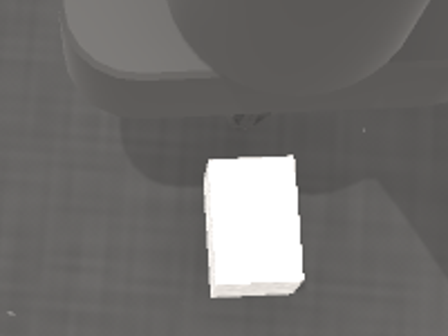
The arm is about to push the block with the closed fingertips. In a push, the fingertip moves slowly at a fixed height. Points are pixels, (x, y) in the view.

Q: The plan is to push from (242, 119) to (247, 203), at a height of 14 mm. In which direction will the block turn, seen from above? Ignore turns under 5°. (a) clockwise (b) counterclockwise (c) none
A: c
